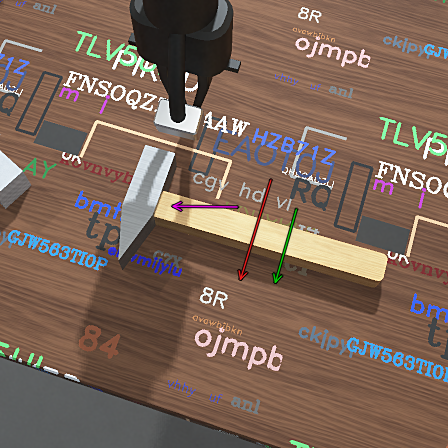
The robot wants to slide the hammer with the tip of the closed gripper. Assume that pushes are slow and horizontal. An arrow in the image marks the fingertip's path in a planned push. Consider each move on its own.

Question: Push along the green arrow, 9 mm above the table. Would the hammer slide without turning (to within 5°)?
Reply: No

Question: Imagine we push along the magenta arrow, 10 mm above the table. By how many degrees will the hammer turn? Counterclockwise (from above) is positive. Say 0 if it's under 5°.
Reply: -15
